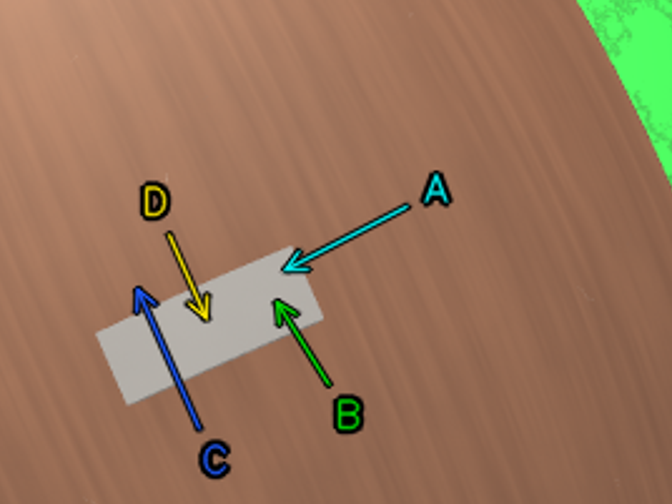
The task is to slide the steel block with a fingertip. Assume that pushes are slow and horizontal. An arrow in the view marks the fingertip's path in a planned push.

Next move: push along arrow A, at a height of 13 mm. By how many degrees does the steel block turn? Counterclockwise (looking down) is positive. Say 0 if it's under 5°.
0
